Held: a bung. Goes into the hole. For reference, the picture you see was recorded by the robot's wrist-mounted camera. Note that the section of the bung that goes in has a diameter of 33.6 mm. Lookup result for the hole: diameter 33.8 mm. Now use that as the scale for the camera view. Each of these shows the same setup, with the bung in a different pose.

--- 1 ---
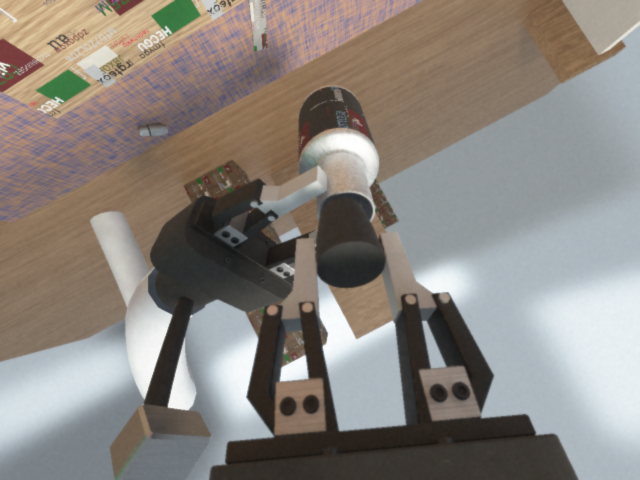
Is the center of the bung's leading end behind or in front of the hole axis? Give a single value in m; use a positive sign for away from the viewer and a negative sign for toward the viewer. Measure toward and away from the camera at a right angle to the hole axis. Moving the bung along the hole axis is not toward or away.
-0.0021
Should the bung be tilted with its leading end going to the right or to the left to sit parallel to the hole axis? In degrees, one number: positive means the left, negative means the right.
-1

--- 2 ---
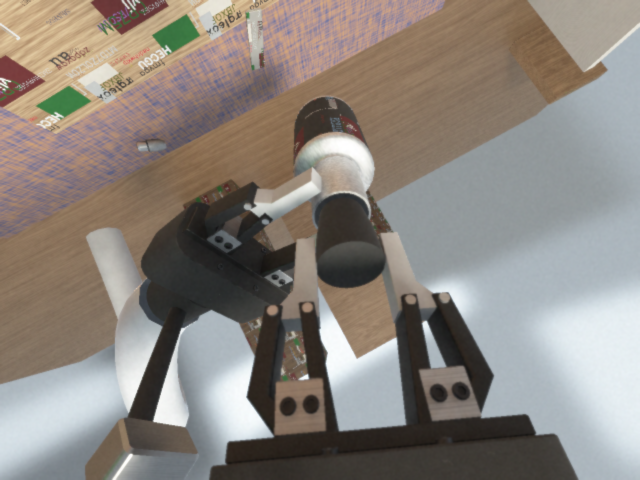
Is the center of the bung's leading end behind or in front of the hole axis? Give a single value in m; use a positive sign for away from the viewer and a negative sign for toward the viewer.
0.0000
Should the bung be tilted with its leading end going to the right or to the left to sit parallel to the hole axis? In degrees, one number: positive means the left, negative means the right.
0

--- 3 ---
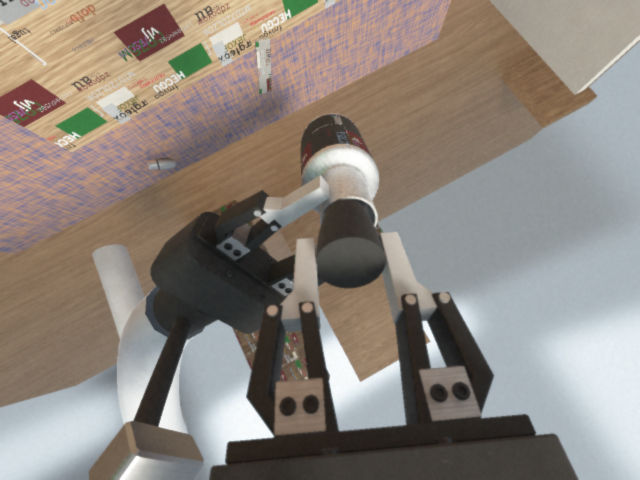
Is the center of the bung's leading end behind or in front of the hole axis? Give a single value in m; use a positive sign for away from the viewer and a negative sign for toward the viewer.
-0.0040
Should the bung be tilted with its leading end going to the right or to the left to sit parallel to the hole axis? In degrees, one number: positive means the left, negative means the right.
3
